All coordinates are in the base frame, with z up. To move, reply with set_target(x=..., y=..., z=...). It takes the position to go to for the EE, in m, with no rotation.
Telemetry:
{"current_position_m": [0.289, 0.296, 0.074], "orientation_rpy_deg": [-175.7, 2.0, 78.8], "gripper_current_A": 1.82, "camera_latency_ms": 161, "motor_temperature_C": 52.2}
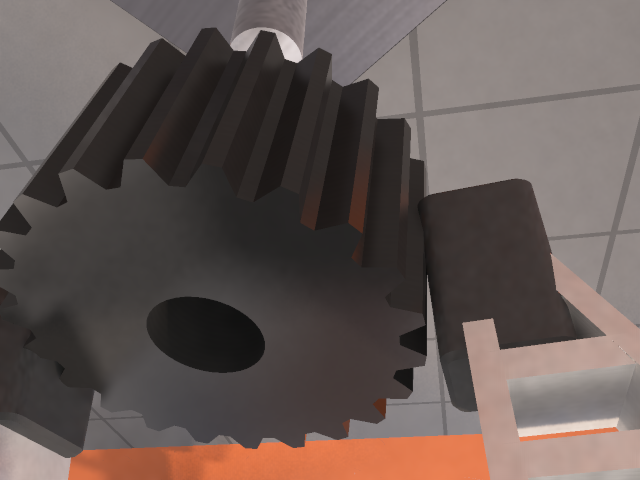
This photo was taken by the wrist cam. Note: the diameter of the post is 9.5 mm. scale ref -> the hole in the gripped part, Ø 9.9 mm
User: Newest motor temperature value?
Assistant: 52.2 C
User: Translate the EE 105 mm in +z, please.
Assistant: set_target(x=0.289, y=0.296, z=0.179)
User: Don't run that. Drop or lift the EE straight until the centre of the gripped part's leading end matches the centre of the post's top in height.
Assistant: set_target(x=0.289, y=0.296, z=0.050)
